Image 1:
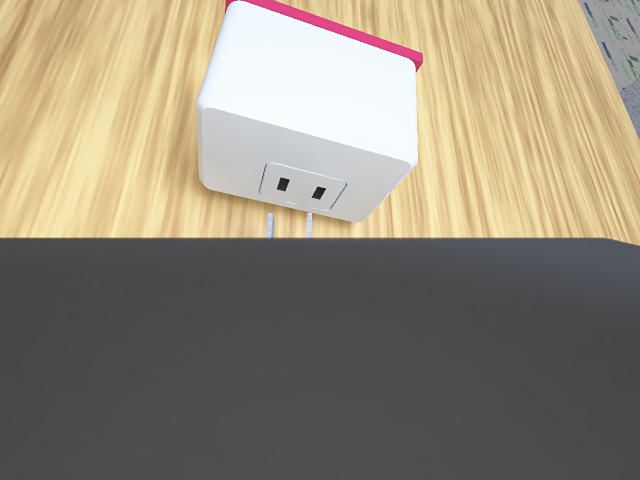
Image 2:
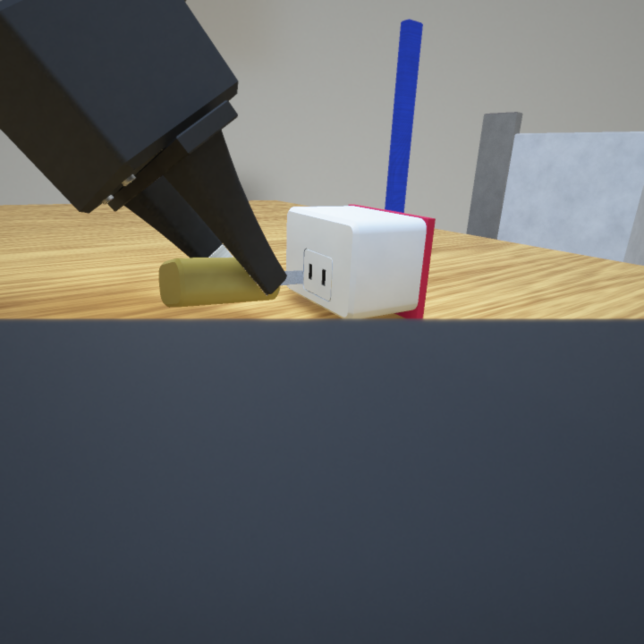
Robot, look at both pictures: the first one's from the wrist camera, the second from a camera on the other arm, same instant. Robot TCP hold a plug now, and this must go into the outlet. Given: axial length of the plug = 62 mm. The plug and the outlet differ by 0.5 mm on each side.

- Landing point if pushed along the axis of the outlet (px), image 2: (314, 275)
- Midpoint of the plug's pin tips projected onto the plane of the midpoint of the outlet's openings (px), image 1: (294, 189)
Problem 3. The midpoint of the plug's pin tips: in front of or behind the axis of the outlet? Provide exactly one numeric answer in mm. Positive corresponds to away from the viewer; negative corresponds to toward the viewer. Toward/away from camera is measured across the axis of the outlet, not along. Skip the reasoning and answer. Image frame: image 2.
2.2
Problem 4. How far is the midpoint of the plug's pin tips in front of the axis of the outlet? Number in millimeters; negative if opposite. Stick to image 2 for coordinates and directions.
-2.2
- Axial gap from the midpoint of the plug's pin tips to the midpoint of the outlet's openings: 10.9 mm
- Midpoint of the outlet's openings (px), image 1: (301, 188)
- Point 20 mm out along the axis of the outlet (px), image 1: (293, 241)
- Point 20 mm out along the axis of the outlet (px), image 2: (280, 278)
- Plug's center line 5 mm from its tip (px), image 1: (290, 230)
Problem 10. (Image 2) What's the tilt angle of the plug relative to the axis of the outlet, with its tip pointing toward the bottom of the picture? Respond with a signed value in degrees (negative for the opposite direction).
2.9
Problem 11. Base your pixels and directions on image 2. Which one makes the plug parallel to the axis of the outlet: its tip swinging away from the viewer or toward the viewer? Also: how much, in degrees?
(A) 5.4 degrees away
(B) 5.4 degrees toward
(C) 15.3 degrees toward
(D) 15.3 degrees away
B
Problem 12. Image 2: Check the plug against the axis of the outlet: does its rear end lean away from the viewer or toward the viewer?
Toward
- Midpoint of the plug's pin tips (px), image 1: (290, 217)
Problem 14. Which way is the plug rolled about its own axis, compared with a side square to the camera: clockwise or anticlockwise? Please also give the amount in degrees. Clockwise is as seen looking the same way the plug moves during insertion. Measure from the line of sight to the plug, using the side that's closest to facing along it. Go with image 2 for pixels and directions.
Anticlockwise, 2.1 degrees
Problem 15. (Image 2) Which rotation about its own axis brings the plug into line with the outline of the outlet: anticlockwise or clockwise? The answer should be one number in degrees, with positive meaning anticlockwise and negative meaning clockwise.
-16.5
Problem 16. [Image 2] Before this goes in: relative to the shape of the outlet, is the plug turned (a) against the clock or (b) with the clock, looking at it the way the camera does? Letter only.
a
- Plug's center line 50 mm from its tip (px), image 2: (196, 282)
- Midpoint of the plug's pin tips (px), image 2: (295, 278)
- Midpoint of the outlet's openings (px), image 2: (316, 274)
